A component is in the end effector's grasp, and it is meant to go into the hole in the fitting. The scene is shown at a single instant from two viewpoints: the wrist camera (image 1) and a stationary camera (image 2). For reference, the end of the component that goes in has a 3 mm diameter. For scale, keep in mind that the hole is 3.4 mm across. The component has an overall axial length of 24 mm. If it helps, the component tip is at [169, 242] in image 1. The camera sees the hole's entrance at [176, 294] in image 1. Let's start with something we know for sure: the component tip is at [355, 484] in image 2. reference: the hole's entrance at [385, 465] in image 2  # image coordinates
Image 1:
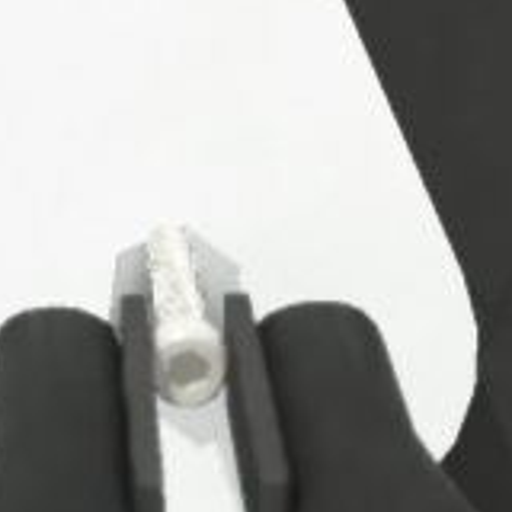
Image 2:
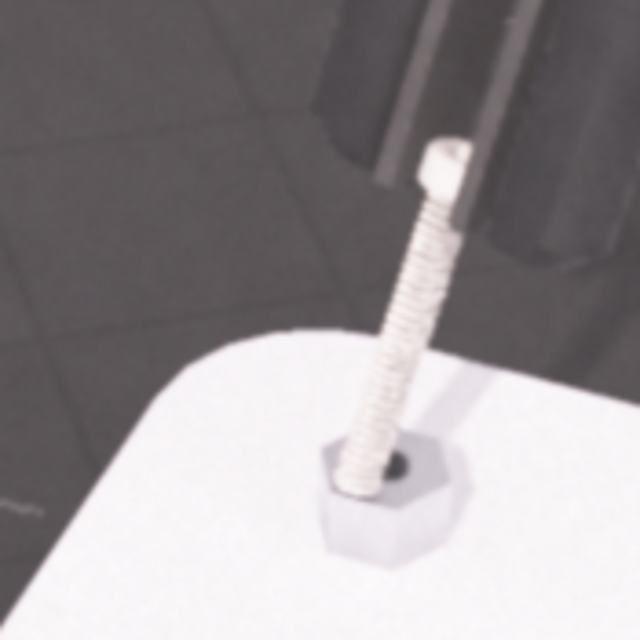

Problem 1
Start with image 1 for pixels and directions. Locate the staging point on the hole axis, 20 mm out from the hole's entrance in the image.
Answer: [197, 283]
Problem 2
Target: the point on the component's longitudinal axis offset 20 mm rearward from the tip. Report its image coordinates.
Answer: [184, 348]
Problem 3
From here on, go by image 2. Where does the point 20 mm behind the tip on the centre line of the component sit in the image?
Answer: [447, 208]
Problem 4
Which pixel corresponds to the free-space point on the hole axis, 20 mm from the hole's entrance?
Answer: [398, 219]
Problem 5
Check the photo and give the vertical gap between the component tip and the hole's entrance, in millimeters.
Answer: 1 mm
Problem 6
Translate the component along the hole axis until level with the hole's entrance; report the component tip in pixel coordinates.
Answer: [355, 491]
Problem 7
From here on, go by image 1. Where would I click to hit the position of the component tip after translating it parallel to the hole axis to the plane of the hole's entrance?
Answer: [168, 243]
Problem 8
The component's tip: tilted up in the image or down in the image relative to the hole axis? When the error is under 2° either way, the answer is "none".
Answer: Up
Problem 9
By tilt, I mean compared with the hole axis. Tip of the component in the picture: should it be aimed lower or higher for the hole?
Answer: lower
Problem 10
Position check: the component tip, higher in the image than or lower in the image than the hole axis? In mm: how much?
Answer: Higher, 3 mm
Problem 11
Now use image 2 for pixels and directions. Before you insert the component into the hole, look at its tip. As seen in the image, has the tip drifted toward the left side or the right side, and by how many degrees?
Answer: The left side, 14 degrees
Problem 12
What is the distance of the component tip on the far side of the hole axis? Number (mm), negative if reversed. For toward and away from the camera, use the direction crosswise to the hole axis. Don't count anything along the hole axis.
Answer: -3
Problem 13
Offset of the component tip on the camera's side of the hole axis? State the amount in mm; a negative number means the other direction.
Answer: 3
